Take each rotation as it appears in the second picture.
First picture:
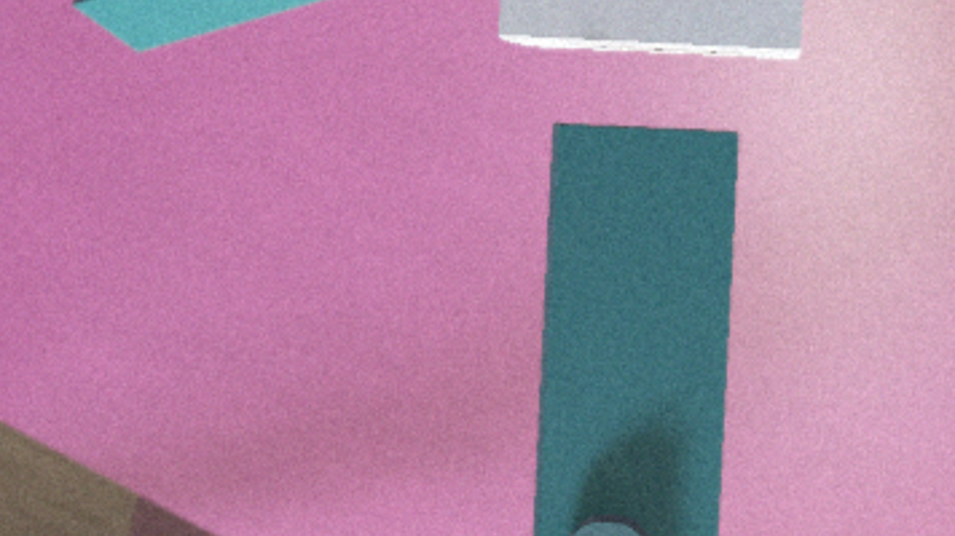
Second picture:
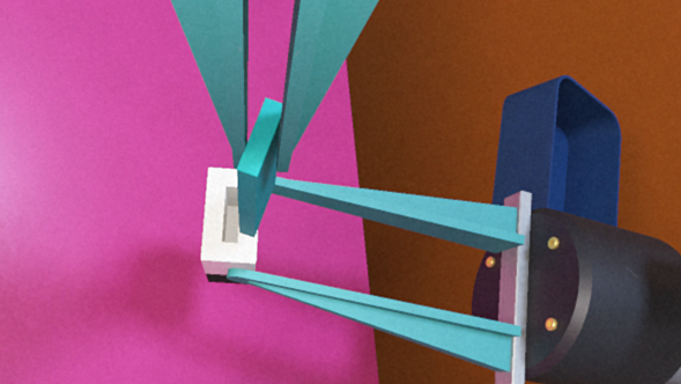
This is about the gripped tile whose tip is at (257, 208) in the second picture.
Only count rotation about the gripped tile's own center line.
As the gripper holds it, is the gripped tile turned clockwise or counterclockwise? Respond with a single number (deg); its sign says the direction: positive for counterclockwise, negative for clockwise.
-17

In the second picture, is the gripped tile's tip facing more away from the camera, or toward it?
Away
